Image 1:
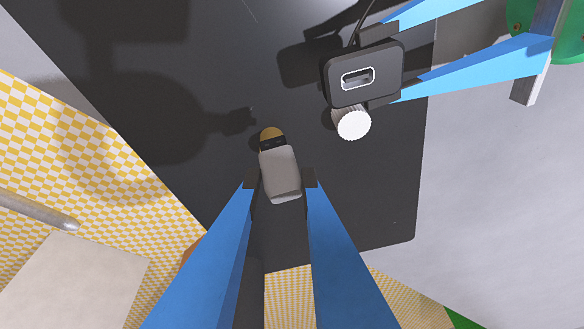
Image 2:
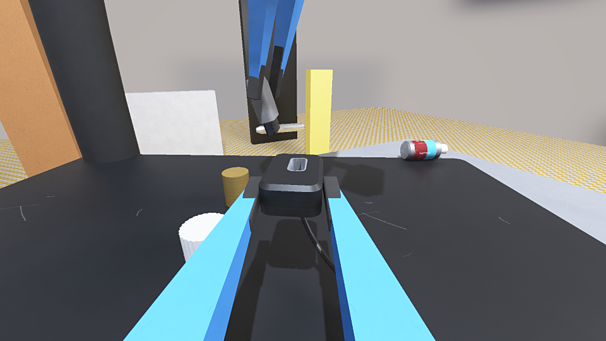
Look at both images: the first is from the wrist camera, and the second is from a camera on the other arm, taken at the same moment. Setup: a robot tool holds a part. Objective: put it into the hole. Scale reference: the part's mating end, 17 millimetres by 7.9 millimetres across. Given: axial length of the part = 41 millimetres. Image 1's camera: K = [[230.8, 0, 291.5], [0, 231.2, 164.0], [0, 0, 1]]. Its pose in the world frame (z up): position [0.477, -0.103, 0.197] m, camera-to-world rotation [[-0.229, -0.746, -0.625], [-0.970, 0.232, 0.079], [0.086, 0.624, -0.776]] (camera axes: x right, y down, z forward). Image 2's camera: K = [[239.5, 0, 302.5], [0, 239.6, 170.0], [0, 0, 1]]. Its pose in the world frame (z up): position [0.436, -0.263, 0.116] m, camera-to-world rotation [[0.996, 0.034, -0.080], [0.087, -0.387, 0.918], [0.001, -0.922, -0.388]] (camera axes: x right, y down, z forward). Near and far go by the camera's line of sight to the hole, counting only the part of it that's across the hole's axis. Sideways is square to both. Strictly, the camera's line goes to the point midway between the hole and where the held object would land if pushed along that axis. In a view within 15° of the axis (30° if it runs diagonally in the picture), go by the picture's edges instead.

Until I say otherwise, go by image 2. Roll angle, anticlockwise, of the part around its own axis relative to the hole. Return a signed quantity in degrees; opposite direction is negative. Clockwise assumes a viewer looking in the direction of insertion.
-1
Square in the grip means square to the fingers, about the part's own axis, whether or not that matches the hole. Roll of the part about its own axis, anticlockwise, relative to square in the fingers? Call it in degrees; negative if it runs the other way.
9
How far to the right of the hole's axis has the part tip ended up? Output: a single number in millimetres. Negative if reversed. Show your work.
Tip at [274, 131], hole at [297, 164]
Gap along the axis ≈ 2.6 mm
Pushed straight in, it lands at [274, 134]
Its miss has a component of 22.1 px to the left
Scale that way ≈ 1.5 px/mm
Offset = 22.1 / 1.5 = 14.7 mm
Answer: -14.7
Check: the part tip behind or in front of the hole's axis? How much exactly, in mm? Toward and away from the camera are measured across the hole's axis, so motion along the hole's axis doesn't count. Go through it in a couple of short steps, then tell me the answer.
Image 2: tip at [274, 131], hole at [297, 164]
Image 1: tip at [272, 141], hole at [357, 78]
Let g be the gap along the axis, d the offset away from image 2's camera, and s the offset to the right in image 2
s ≈ -14.7 mm
In image 2 it looks 25.2 mm out along the axis: 0.92 g + 0.38 d + 0.02 s = 25.2
In image 1 it looks -61.0 mm across the axis (right is positive): -0.89 d + 0.45 s = -61.0
Solving: g = 2.5 mm, d = 61.1 mm
Answer: behind, 61.1 mm
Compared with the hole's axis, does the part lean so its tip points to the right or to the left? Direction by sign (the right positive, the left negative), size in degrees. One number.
16
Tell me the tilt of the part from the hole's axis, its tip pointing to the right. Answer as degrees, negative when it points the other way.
16
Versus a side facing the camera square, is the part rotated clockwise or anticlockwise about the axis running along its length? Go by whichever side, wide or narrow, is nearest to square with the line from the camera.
clockwise
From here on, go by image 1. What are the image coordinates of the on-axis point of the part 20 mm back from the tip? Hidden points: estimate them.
[278, 166]
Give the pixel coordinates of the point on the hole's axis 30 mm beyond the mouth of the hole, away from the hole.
[378, 99]
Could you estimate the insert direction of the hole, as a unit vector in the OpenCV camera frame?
[-0.10, -0.62, 0.78]
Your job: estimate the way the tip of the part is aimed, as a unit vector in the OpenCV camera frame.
[-0.22, -0.78, 0.58]
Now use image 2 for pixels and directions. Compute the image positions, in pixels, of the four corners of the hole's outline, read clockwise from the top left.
[292, 158], [306, 158], [304, 170], [287, 170]
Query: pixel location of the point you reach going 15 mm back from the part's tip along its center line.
[267, 113]
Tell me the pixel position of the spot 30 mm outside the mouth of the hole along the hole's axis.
[297, 109]
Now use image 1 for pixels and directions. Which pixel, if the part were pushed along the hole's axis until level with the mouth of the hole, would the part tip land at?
[272, 139]
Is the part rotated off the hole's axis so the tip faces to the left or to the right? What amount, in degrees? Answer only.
left, 1 degree
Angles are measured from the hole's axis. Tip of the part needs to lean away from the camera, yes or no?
Yes
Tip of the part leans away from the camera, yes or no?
No
